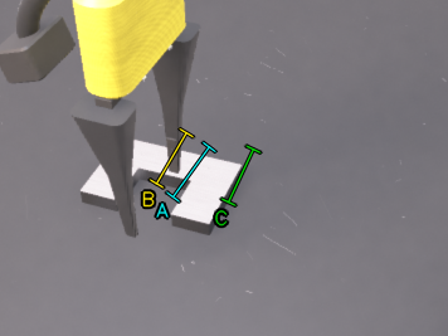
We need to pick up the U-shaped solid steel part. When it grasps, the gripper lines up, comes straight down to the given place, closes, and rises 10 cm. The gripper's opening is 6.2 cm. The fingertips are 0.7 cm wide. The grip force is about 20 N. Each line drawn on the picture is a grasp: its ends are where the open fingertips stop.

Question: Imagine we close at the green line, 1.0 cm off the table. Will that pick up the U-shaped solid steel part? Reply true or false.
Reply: false
